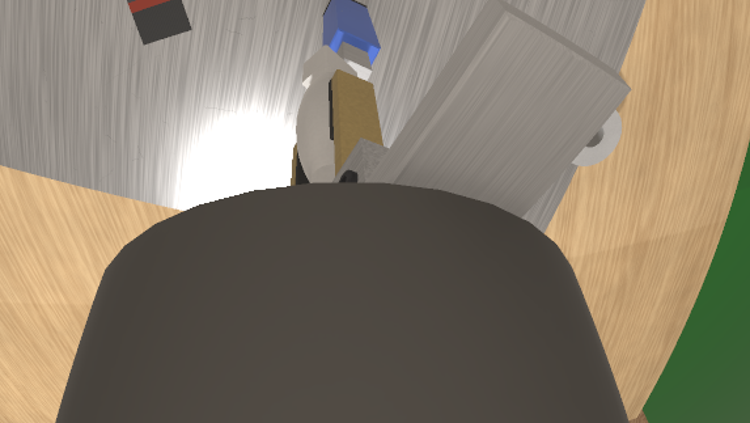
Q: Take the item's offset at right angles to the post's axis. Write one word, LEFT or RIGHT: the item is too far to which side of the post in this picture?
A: LEFT
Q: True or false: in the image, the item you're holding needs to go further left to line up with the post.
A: False
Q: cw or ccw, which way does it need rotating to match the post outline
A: ccw
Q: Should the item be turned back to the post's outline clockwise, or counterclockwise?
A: counterclockwise
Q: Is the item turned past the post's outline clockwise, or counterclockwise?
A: clockwise
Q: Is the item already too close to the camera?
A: Yes
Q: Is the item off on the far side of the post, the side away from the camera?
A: No
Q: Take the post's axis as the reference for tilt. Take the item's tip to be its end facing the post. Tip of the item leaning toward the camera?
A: Yes
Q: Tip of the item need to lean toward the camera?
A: No
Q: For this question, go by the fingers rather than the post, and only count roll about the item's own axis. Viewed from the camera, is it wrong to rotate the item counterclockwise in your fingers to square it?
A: No
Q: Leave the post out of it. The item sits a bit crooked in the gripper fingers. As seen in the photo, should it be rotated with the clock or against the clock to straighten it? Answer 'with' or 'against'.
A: against
